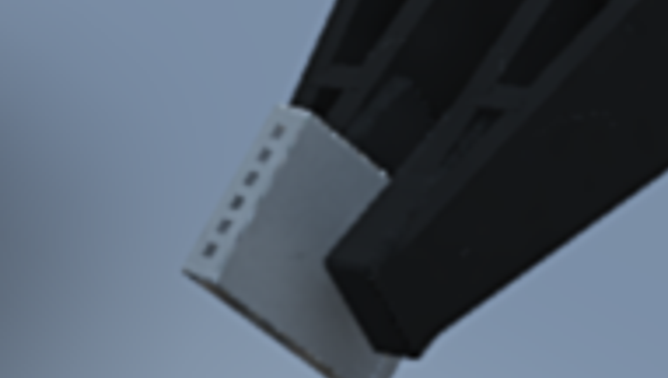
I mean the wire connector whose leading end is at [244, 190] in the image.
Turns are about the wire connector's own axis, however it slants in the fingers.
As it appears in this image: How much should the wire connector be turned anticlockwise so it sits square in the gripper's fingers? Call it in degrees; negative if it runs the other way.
+7
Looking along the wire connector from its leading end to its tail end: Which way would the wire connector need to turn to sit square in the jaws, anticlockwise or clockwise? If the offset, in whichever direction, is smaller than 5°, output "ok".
anticlockwise
